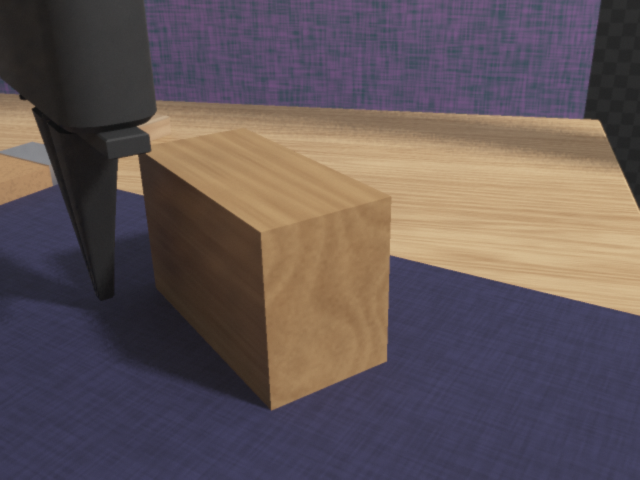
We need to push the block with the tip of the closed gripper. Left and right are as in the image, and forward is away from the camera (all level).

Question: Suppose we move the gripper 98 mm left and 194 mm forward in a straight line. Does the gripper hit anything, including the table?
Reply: Yes.
